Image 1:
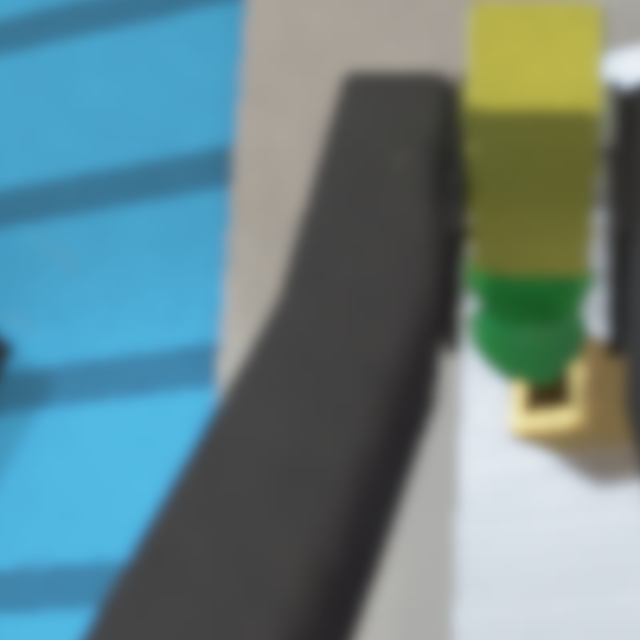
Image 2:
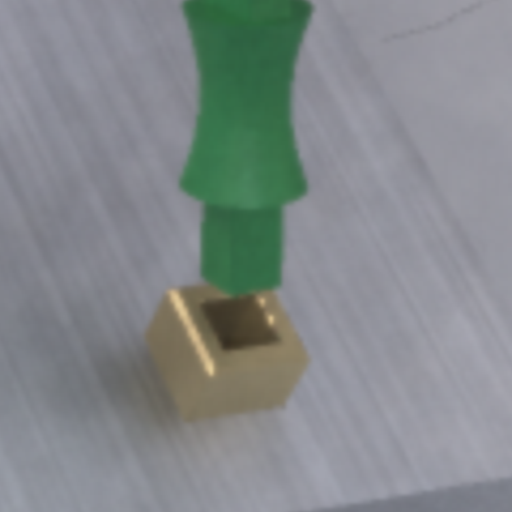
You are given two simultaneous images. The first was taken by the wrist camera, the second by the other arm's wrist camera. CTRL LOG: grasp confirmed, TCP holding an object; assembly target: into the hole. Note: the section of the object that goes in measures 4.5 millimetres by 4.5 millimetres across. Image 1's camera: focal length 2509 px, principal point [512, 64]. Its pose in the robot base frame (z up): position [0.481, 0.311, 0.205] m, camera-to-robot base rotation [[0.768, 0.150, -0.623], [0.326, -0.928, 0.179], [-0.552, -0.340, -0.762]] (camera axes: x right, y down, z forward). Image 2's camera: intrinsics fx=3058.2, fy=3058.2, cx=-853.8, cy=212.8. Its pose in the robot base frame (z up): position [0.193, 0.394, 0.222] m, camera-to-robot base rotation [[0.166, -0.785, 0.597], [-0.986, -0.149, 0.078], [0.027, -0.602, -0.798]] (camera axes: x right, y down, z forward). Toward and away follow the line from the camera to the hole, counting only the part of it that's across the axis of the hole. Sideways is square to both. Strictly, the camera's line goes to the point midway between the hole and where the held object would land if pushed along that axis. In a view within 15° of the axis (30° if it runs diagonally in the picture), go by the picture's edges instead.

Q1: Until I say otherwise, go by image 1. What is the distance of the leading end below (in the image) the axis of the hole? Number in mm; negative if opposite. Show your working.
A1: Leading end at [528, 359], hole at [547, 384]
Gap along the axis ≈ 4.4 mm
Pushed straight in, it lands at [555, 371]
Its miss has a component of 14.9 px up in the image
Scale that way ≈ 11.25 px/mm
Offset = 14.9 / 11.25 = 1.3 mm
Final answer: -1.3
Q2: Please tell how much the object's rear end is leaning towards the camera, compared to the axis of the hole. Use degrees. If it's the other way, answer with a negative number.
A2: 30
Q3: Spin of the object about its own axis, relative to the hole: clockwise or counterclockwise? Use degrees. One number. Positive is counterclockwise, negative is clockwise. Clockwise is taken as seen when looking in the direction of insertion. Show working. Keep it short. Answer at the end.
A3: Across its leading end, its midline runs from [502, 358] to [553, 360]
Matched to the hole, that would run from [502, 358] to [553, 360]
So it's rolled about 0°
Final answer: 0
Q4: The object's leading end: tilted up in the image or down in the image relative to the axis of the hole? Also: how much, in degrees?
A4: down, 16°
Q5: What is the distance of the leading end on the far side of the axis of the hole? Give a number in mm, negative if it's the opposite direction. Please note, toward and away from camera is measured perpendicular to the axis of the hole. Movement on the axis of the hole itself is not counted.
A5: -0.2
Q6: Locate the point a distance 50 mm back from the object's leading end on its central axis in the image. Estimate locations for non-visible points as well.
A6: [533, 146]
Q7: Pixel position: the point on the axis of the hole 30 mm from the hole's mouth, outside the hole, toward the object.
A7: [345, 293]
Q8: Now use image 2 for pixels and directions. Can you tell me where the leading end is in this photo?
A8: [241, 283]
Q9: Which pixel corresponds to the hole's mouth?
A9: [240, 321]
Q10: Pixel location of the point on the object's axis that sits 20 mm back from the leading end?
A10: [246, 43]
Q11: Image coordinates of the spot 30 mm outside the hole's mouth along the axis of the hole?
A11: [369, 84]
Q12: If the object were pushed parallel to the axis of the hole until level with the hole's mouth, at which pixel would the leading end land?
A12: [223, 315]
